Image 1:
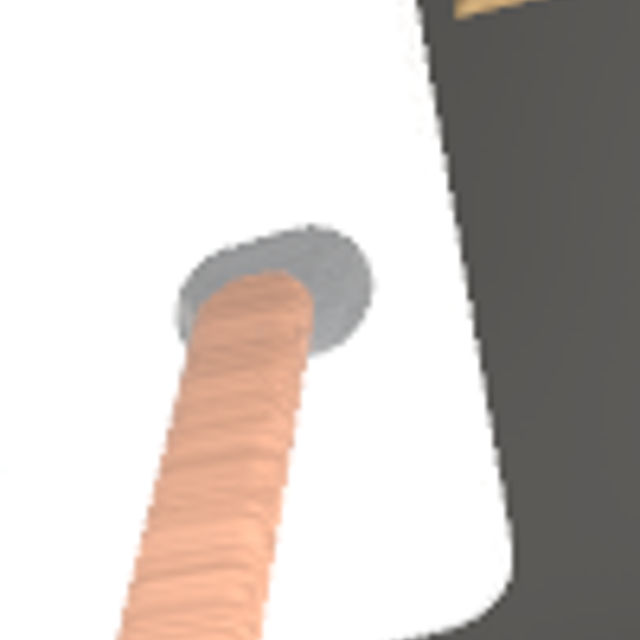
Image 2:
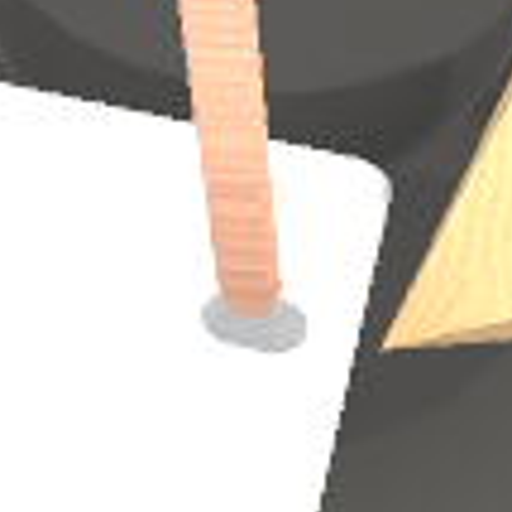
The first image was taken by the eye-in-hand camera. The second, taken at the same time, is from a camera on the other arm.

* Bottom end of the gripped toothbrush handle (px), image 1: (259, 289)
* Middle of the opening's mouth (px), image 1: (274, 301)
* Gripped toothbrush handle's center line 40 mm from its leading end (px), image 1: (197, 590)
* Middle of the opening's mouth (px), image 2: (255, 321)
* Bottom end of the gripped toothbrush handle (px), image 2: (252, 308)
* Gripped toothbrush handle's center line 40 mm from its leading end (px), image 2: (225, 74)
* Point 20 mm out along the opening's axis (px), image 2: (272, 215)
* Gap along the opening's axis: 1 mm
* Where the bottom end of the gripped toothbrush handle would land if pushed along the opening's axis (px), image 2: (251, 312)
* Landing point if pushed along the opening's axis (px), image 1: (259, 286)
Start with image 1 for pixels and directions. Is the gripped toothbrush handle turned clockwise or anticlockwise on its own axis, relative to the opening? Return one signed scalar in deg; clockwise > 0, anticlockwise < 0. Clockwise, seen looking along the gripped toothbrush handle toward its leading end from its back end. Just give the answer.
1
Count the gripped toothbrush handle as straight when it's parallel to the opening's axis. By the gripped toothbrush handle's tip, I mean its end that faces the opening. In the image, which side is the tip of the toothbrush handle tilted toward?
Right
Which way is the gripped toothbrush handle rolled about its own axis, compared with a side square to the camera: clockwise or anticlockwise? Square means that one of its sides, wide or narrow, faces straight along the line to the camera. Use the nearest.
Anticlockwise
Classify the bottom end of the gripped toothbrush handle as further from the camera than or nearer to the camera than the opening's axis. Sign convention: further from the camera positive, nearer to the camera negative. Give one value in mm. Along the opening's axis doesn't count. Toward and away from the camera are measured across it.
-1
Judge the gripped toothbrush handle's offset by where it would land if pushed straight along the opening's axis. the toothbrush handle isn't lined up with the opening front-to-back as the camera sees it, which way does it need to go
back, away from the camera
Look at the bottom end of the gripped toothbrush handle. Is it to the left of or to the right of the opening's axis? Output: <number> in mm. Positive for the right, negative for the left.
-1
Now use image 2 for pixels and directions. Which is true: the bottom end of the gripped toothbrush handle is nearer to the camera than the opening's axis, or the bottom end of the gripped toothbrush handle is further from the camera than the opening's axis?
Further
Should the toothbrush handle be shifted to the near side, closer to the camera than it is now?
Yes
